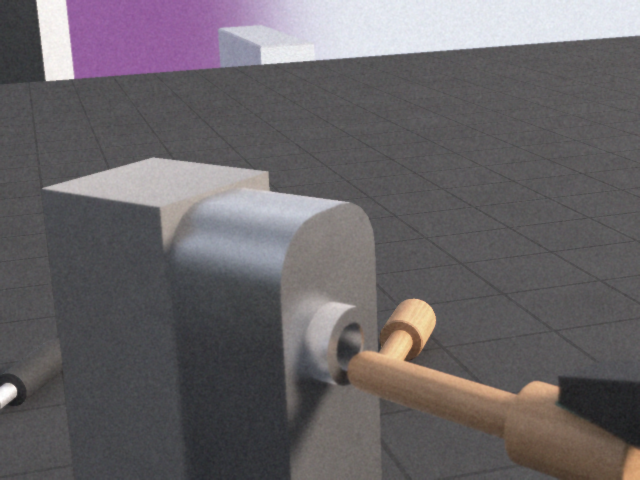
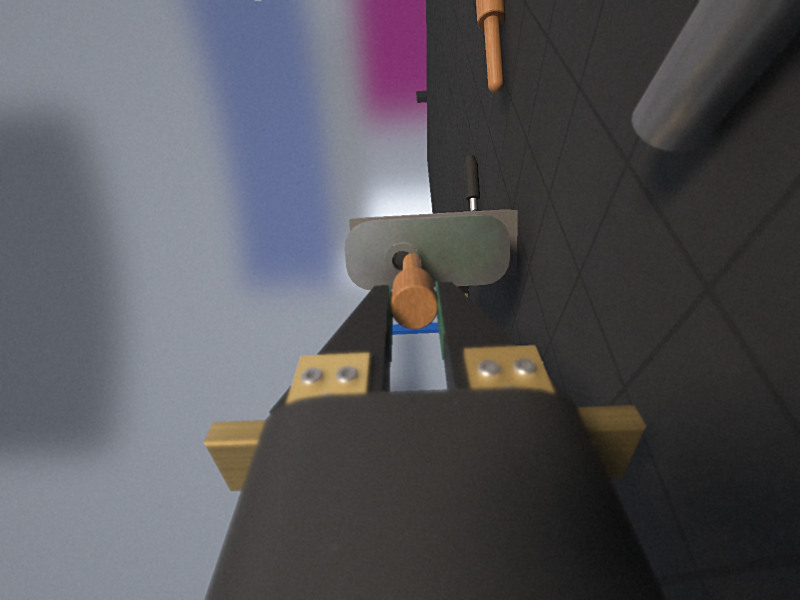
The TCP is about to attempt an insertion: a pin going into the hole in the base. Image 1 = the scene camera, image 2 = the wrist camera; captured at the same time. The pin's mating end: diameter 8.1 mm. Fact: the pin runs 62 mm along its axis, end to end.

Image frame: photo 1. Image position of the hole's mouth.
[350, 346]
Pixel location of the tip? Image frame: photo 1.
[352, 366]
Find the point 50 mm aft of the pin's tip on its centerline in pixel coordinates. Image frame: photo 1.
[575, 437]
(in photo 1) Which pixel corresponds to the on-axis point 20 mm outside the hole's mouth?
[438, 366]
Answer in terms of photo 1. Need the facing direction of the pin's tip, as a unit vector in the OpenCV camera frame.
[-0.74, -0.16, 0.65]
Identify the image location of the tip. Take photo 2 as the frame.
[412, 260]
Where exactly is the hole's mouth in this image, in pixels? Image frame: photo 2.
[402, 260]
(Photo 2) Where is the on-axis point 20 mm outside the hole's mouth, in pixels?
[401, 267]
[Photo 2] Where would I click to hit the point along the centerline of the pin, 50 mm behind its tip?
[413, 295]
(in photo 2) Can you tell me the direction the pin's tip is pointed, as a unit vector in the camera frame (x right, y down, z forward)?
[0.02, -0.33, 0.94]
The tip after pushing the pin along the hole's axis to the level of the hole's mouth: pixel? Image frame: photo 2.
[412, 260]
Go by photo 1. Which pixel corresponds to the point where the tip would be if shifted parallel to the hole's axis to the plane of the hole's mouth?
[351, 366]
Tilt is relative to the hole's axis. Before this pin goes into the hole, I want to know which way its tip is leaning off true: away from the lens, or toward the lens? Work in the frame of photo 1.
Away from the lens
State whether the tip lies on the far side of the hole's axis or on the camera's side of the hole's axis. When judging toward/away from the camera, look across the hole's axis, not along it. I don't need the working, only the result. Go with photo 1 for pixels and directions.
Far side
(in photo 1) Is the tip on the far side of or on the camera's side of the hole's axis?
Far side
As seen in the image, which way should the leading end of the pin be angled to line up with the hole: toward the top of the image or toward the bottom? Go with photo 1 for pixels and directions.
bottom
